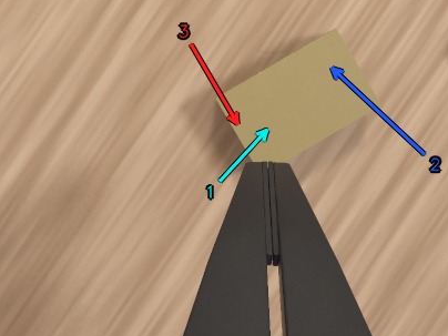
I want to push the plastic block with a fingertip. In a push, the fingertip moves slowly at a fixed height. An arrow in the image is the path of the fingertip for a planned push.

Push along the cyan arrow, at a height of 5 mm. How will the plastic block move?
It slides along with almost no turn.
